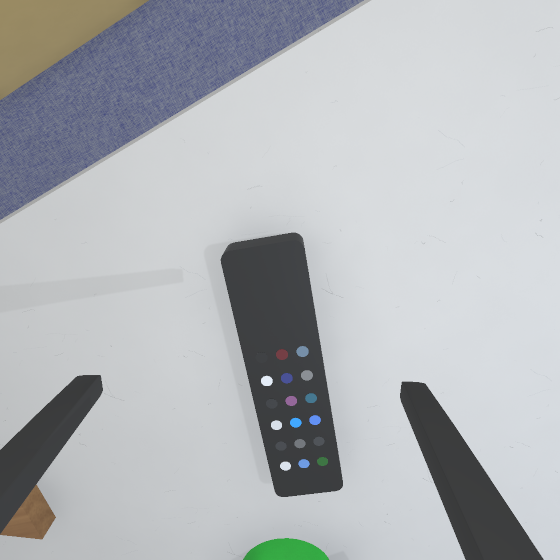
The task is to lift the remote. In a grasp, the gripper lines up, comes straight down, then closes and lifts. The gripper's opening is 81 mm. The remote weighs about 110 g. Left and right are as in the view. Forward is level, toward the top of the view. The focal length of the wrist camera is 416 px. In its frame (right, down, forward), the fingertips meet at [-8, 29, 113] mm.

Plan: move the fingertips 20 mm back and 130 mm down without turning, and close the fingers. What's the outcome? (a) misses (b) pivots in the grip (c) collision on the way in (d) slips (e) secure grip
e

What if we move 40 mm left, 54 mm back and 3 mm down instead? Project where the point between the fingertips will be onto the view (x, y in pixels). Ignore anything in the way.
[131, 522]

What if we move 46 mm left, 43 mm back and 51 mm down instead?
[155, 402]

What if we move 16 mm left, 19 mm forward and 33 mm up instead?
[142, 400]
